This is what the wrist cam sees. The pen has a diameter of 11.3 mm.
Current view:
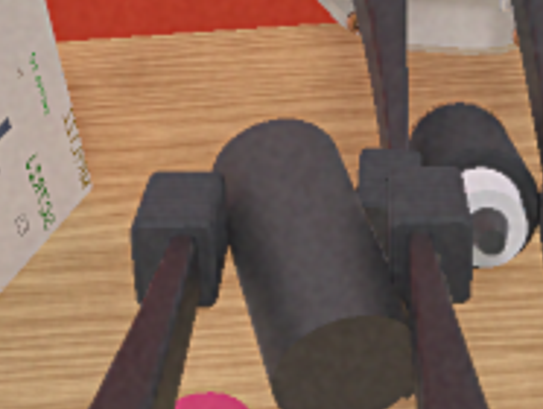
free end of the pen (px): (492, 242)
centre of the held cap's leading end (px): (275, 171)
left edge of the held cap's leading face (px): (210, 182)
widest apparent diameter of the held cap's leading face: 132 px
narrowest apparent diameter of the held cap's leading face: 101 px
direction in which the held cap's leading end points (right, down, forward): [-0.27, -0.62, 0.74]
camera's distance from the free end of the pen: 16.0 cm
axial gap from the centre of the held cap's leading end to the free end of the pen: 3.8 mm
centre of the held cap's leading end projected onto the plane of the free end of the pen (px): (277, 164)
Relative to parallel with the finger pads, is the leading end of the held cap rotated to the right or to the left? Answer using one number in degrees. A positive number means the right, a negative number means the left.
-15
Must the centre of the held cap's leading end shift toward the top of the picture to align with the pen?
no
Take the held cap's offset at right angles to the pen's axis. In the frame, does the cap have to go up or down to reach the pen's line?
It has to go down in the frame.
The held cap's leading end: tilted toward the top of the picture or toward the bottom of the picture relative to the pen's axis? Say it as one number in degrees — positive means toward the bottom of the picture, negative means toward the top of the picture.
-25
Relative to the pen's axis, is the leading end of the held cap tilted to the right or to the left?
left
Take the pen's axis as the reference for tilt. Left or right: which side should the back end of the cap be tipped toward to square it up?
Left
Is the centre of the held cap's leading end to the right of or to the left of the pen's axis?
left
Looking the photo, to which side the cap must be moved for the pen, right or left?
Right
